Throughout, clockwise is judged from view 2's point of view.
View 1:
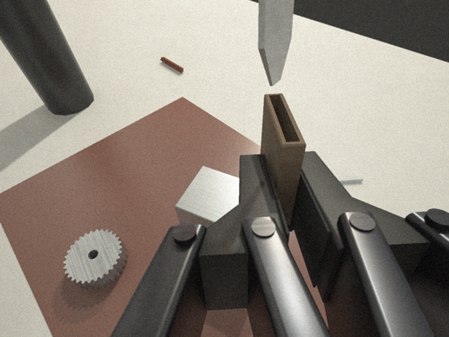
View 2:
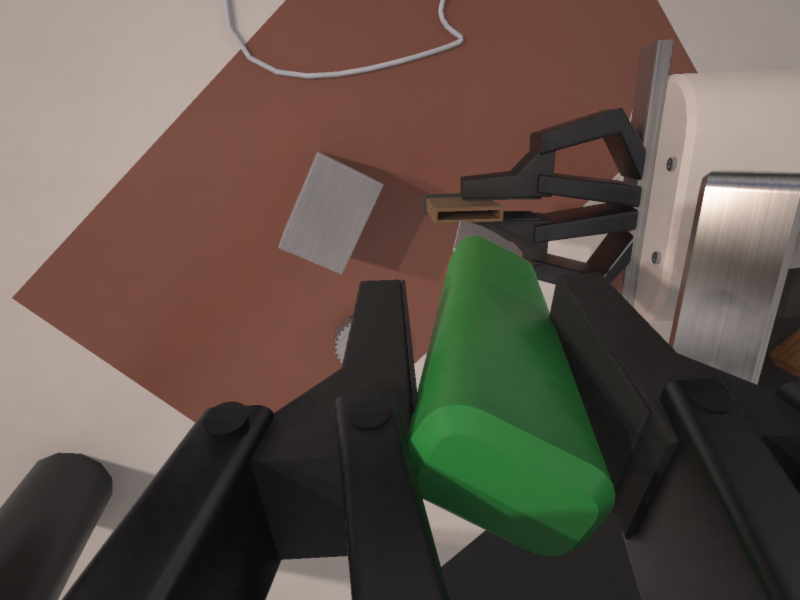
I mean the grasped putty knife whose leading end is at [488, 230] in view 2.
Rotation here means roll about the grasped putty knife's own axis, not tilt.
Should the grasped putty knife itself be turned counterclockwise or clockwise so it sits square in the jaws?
Counterclockwise
